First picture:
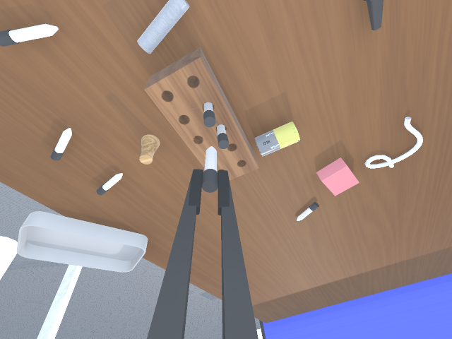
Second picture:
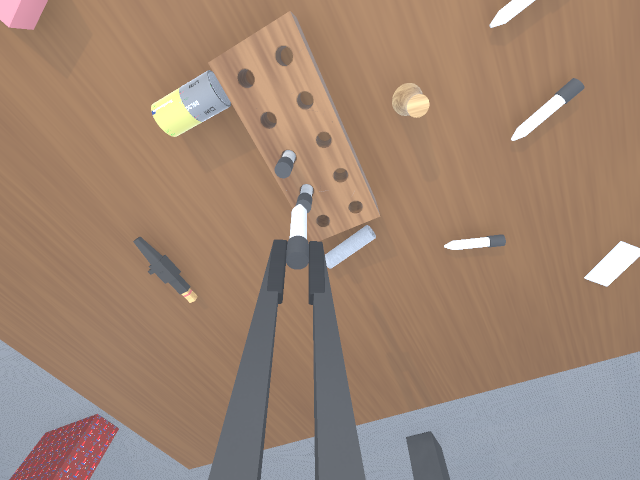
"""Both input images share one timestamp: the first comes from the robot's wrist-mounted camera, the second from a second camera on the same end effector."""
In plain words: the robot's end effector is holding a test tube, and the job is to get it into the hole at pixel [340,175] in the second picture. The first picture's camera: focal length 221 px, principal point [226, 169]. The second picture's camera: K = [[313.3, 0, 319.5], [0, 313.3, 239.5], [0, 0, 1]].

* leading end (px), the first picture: [211, 147]
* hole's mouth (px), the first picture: [184, 120]
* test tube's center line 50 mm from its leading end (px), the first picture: [209, 185]
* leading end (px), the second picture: [299, 205]
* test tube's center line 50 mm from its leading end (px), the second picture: [297, 259]
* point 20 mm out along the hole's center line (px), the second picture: [341, 185]
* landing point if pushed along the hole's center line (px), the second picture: [306, 177]
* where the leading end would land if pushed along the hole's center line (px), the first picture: [208, 117]
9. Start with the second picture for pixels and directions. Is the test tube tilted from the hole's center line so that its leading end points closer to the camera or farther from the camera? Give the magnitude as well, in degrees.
closer, 5.2 degrees
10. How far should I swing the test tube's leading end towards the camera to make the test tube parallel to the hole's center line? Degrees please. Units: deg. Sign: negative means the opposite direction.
-5.2
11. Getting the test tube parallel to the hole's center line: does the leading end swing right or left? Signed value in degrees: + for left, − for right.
-4.6
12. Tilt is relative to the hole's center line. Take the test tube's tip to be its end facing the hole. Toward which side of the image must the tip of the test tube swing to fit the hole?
Right
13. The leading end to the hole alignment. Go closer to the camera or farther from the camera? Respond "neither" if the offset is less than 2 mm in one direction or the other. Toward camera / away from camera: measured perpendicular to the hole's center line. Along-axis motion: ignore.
closer
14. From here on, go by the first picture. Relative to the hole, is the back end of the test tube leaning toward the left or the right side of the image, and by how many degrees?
Toward the left side, 4.6 degrees
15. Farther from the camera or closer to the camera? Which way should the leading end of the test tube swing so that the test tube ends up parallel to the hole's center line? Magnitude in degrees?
closer, 5.3 degrees
